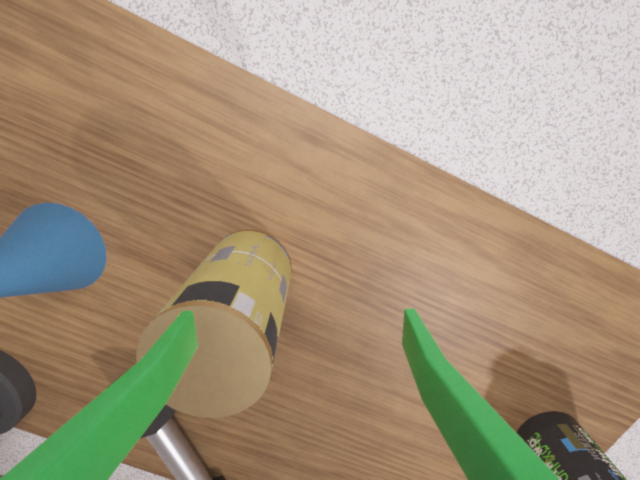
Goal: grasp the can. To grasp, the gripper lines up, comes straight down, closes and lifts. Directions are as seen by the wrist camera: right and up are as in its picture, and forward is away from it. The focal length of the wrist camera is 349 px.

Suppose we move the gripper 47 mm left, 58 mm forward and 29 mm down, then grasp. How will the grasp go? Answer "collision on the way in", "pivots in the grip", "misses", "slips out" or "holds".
holds

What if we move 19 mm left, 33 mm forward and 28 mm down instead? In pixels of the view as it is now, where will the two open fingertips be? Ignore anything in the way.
(180, 369) and (347, 368)

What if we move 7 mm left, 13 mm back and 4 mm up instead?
(162, 326) and (391, 324)
